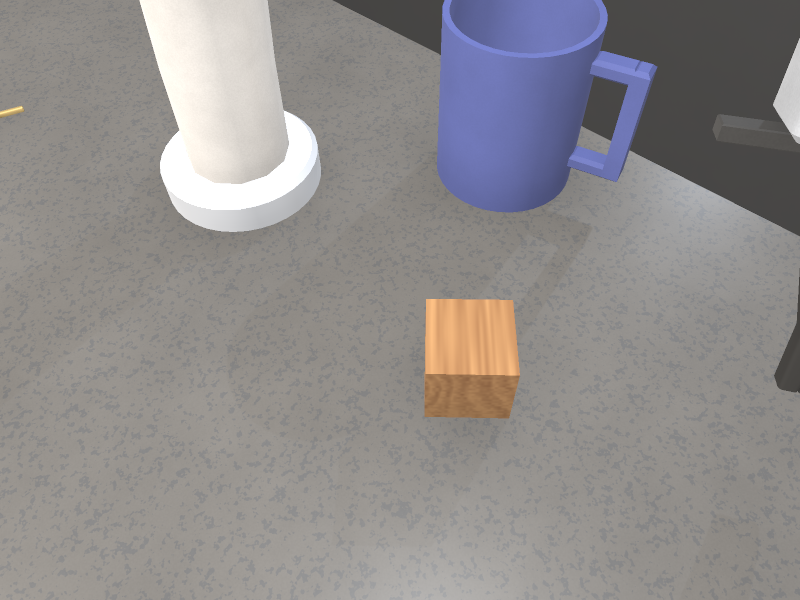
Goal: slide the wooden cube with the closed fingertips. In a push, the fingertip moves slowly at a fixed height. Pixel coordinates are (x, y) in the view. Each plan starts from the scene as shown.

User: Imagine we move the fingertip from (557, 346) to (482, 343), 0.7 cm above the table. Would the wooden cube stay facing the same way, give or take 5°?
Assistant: No.

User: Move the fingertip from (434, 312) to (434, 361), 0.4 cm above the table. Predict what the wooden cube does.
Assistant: It slides, and turns counterclockwise by about 20° (seen from above).

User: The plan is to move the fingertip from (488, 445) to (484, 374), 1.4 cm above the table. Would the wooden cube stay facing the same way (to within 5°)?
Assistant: No.

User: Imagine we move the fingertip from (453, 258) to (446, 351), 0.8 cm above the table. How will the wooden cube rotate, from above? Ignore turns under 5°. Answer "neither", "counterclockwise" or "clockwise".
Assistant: counterclockwise
